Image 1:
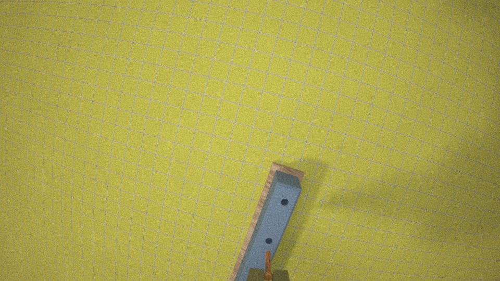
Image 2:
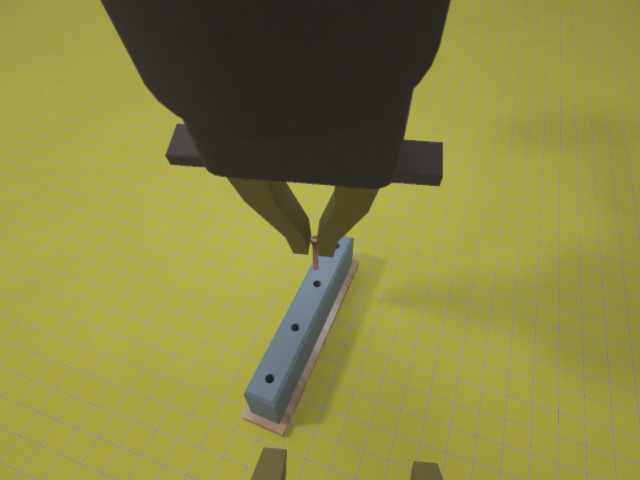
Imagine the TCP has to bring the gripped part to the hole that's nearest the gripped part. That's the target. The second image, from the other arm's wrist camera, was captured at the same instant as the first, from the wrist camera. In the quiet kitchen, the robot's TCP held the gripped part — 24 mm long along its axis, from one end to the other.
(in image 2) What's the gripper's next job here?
It's lined up and straight, so guide it straight in.
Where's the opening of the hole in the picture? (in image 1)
[268, 241]
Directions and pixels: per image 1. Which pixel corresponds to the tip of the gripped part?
[268, 252]
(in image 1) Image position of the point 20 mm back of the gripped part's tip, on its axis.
[268, 273]
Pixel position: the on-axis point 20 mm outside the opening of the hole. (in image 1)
[268, 258]
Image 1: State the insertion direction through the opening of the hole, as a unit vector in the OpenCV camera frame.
[0.06, -0.17, 0.98]
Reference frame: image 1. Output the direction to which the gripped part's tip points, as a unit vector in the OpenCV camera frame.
[0.06, -0.18, 0.98]
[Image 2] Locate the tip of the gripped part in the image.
[315, 268]
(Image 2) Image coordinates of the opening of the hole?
[317, 283]
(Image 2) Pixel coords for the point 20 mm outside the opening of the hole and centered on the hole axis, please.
[316, 261]
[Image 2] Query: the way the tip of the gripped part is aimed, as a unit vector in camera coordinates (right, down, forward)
[0.01, 0.63, 0.78]
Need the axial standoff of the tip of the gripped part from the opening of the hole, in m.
0.0139 m
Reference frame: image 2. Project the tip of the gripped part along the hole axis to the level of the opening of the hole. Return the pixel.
[316, 283]
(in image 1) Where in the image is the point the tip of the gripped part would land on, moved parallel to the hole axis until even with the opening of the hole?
[268, 240]
